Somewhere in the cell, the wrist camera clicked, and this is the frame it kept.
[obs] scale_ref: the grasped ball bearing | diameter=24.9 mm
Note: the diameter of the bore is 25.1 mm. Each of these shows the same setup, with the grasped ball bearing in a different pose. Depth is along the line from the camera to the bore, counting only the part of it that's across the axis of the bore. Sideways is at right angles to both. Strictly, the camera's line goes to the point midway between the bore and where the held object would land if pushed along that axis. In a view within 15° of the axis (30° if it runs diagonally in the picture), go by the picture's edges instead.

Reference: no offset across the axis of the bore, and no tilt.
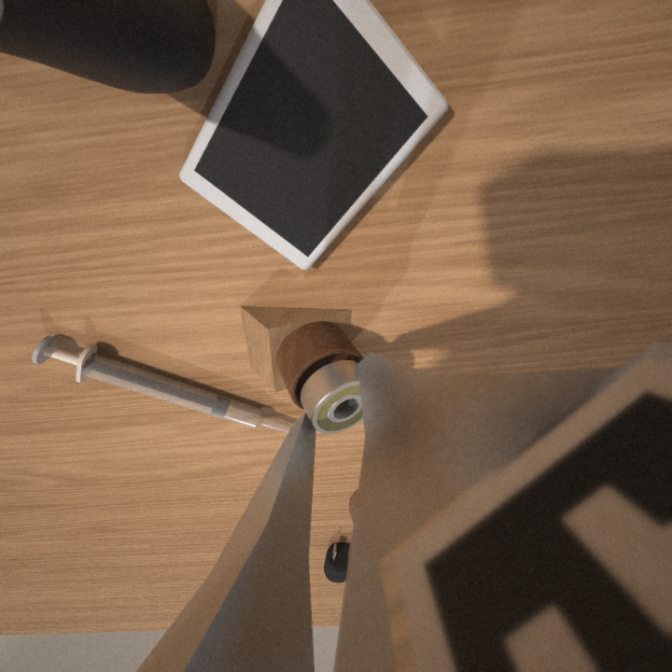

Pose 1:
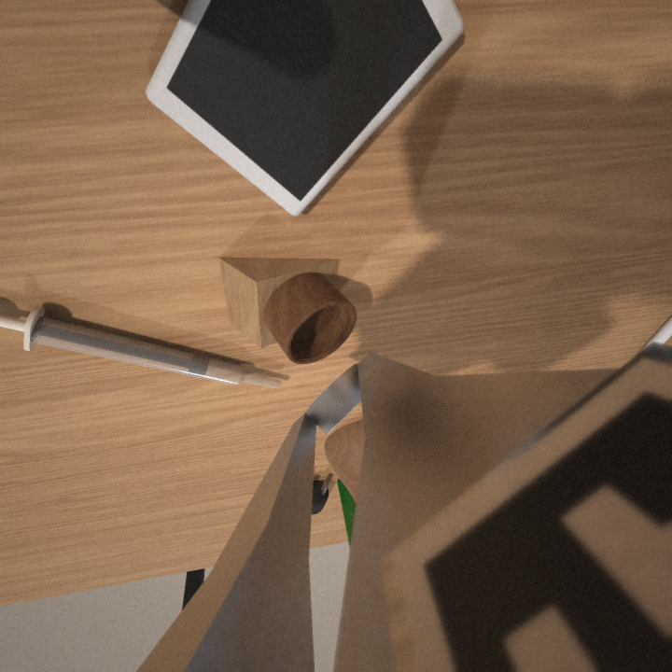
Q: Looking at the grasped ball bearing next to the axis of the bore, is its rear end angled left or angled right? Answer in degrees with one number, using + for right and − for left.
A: 6
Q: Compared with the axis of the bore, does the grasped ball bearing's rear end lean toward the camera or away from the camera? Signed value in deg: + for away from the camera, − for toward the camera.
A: 20
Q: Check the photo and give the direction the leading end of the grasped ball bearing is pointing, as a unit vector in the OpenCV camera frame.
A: [-0.69, -0.70, 0.19]

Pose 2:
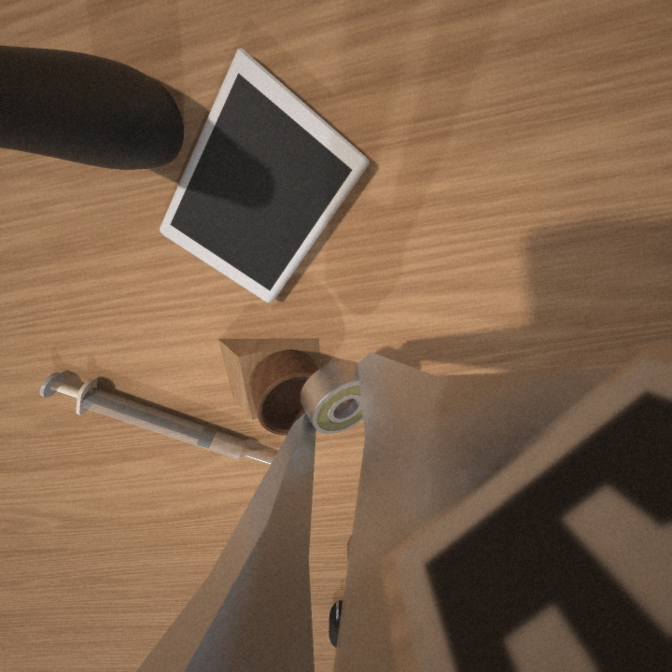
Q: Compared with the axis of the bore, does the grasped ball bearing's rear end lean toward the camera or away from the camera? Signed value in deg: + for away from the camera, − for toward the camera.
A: 10
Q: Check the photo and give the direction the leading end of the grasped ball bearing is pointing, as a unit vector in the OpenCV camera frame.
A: [-0.42, -0.58, 0.70]

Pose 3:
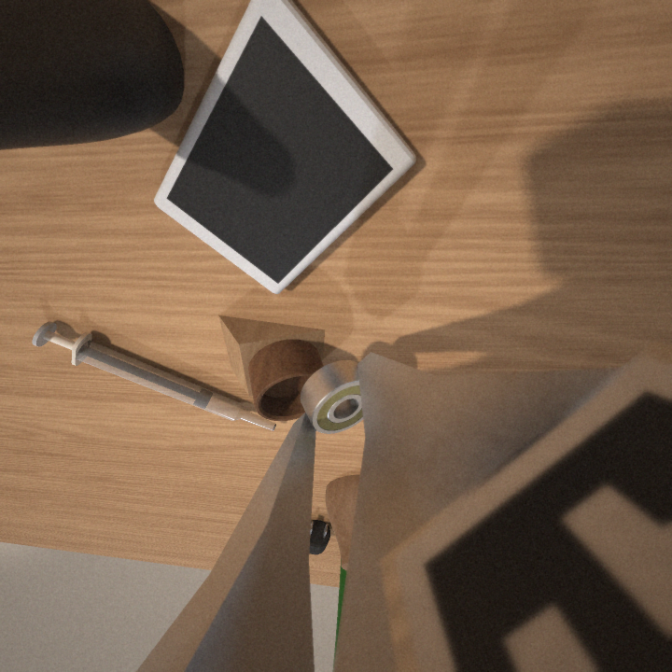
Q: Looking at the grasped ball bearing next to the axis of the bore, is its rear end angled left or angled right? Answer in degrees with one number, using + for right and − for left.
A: 8
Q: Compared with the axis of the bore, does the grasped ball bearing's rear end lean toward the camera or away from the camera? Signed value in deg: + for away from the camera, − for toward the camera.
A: -5
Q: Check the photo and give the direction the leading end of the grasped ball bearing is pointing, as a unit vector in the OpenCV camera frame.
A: [-0.42, -0.58, 0.70]

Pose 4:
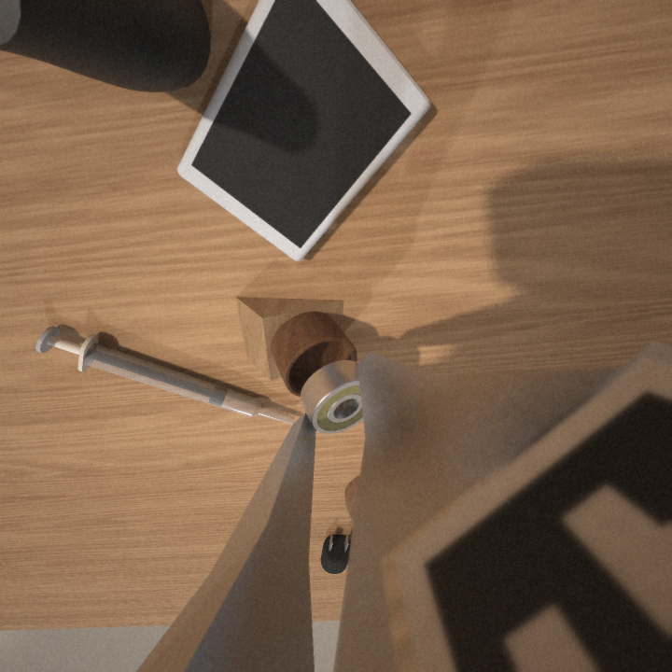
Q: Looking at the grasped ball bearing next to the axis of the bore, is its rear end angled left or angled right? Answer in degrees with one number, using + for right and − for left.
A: 0
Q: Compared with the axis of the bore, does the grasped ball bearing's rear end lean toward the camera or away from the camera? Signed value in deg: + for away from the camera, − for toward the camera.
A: 0
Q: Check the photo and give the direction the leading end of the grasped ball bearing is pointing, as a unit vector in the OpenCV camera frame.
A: [-0.42, -0.58, 0.70]

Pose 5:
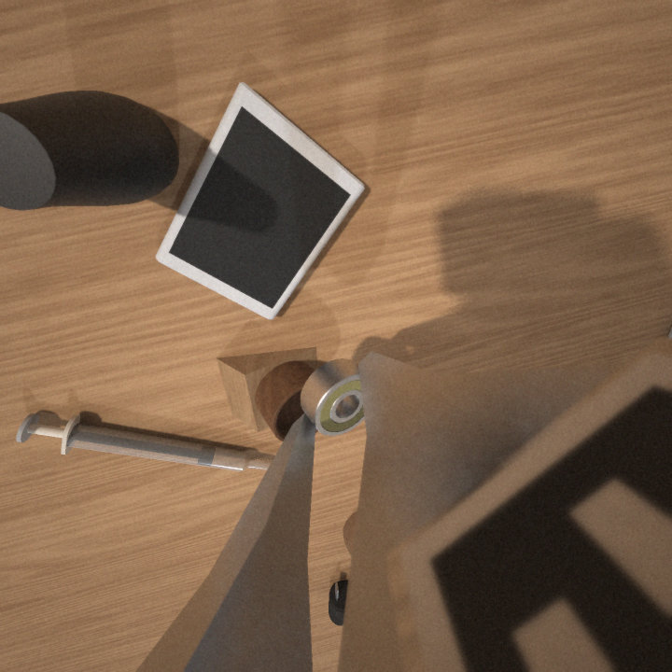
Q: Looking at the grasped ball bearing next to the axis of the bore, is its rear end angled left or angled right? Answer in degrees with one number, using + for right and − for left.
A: -3
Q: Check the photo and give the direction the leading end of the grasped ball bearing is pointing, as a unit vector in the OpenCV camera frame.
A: [-0.52, -0.45, 0.73]

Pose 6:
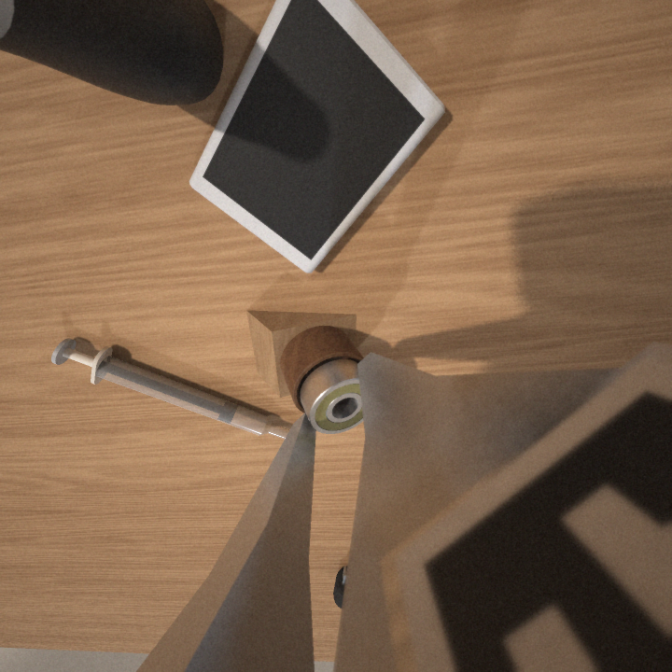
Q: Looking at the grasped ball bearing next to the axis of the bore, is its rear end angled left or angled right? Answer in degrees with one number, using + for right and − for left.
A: 0
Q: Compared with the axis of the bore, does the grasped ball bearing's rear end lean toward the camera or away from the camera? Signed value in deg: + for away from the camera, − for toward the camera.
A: 0
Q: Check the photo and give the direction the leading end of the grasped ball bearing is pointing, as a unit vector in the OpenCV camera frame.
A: [-0.37, -0.54, 0.75]

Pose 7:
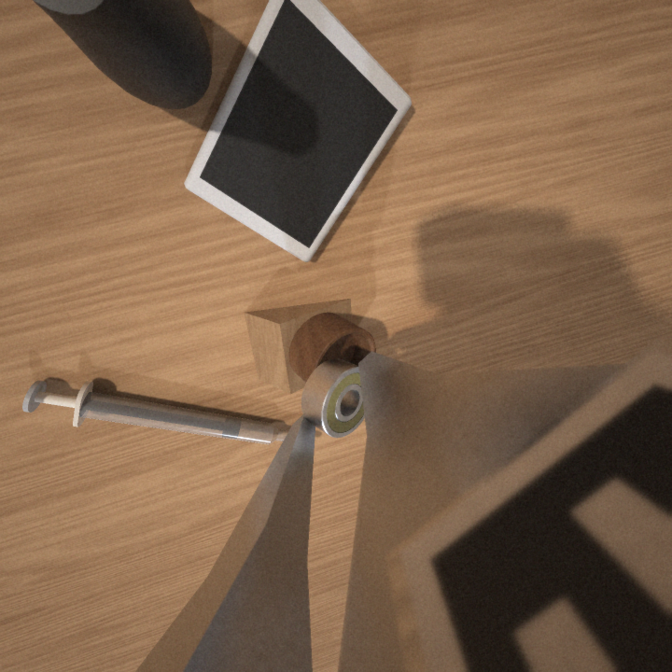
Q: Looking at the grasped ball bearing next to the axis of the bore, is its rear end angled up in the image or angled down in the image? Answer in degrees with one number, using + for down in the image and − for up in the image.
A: -10
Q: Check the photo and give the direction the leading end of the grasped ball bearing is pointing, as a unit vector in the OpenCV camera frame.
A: [-0.69, -0.23, 0.68]
